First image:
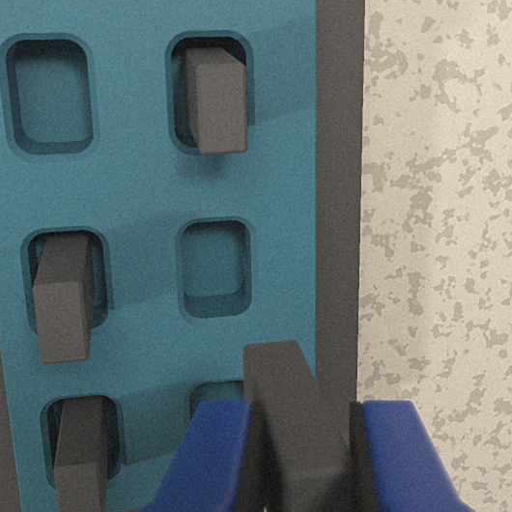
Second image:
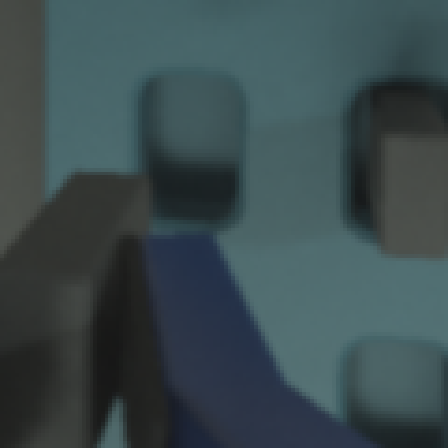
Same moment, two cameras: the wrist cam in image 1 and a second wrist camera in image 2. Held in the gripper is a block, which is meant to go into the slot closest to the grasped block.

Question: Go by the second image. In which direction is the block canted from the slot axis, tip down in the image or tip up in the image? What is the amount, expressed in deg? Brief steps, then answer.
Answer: Tip at x=110, y=244
30 mm back along its center line: x=59, y=332
If it were straight, that would be at x=59, y=332
The difference has a component of 0.3 px down in the image
At about 9.75 px/mm, that's 0.3 / 9.75 = 0.0 mm
Its rear end leans asin(0.0 / 30) = 0° that way
Answer: 0°
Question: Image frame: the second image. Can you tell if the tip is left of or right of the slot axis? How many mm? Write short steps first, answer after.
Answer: Tip at x=110, y=244, slot at x=187, y=150
Gap along the axis ≈ 58.5 mm
Pushed straight in, it lands at x=168, y=145
Its miss has a component of 18.6 px left
Scale that way ≈ 5.74 px/mm
Offset = 18.6 / 5.74 = 3.2 mm
Answer: left, 3.2 mm
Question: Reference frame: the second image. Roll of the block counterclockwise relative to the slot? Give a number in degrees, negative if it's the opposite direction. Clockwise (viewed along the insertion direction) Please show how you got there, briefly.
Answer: Across its tip, its midline runs from x=76, y=242 to x=145, y=246
Matched to the slot, that would run from x=76, y=242 to x=145, y=246
So it's rolled about 0°
Answer: 0
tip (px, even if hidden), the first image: x=270, y=386
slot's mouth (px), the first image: x=217, y=272
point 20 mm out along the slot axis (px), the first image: x=227, y=303
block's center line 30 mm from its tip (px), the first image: x=305, y=484
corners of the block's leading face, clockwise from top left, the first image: x=246, y=346, x=293, y=341, x=294, y=424, x=248, y=429
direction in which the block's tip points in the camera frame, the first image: [-0.21, -0.30, 0.93]
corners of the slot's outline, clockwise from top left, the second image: x=137, y=74, x=238, y=78, x=237, y=227, x=136, y=221
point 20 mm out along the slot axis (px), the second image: x=173, y=178
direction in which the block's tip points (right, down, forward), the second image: [0.21, -0.07, 0.97]
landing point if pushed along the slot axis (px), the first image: x=230, y=273
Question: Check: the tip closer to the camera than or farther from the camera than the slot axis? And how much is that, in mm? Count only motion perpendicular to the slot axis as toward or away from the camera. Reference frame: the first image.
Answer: farther, 1.5 mm
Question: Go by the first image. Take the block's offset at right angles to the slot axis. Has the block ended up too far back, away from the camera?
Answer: Yes
